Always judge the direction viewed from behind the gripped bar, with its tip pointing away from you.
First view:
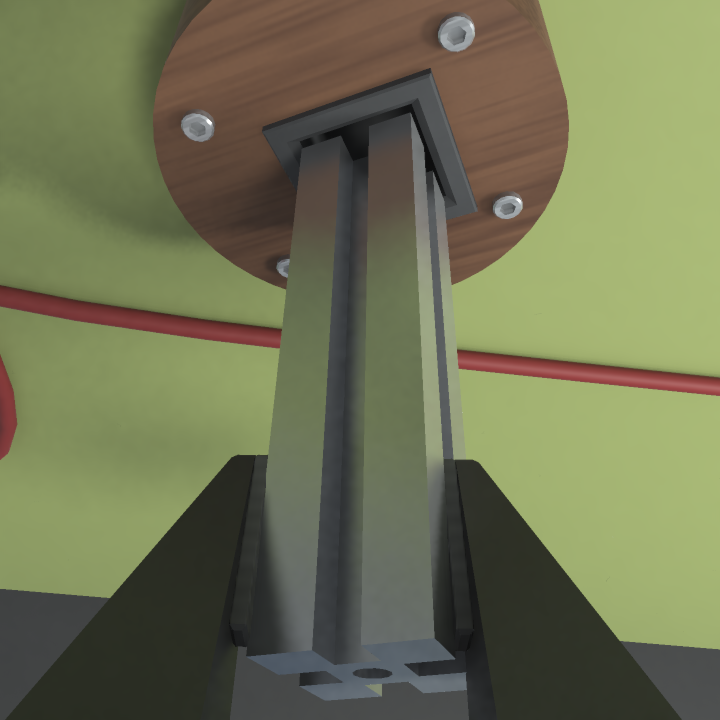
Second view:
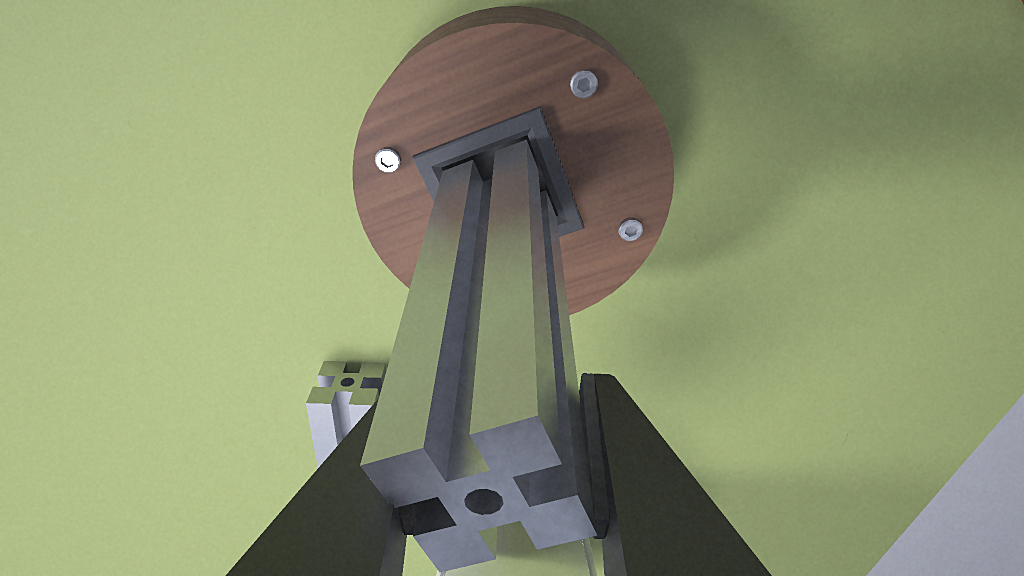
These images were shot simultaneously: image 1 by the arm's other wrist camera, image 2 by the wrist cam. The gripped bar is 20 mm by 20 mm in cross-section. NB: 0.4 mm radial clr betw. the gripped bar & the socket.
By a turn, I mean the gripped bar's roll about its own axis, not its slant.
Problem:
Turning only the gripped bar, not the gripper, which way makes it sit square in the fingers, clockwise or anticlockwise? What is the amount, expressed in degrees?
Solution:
22 degrees clockwise
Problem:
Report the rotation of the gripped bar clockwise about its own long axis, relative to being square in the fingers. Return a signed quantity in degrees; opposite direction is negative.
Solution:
-22
